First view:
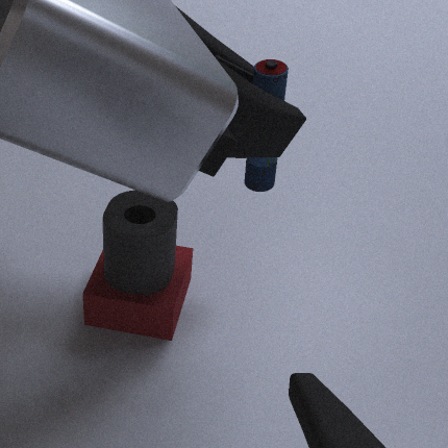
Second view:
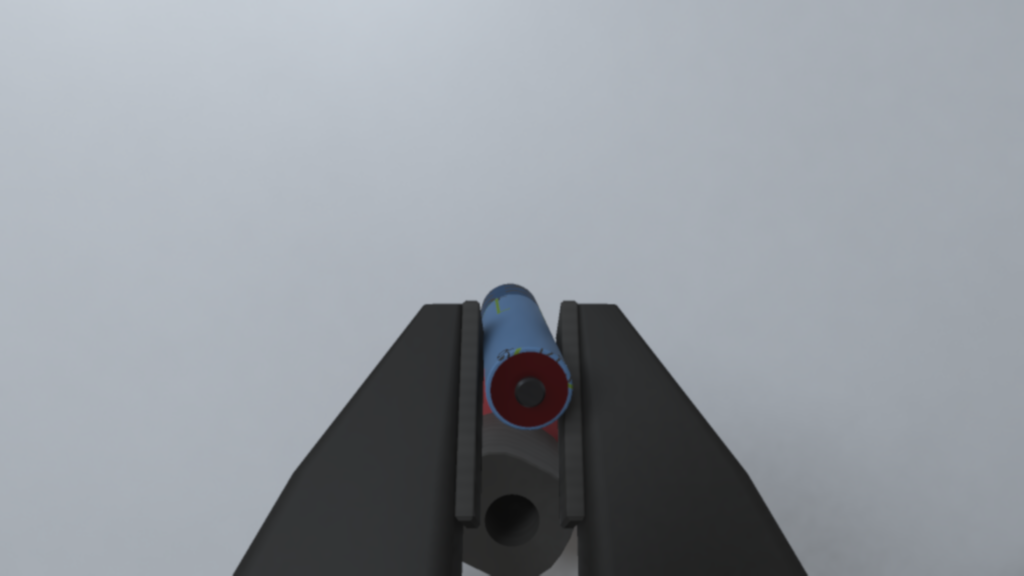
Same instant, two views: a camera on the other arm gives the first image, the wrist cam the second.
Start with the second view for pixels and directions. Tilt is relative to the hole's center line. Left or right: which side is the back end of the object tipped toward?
Right
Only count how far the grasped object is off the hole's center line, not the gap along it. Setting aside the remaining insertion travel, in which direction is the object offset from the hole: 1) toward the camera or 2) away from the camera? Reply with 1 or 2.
1
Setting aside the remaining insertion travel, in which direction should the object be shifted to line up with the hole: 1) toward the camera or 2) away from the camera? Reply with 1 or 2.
2
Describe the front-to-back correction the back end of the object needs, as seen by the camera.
Leaning toward the camera
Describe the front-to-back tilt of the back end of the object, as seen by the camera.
Leaning away from the camera
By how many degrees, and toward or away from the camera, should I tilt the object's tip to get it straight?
4 degrees, away from the camera.
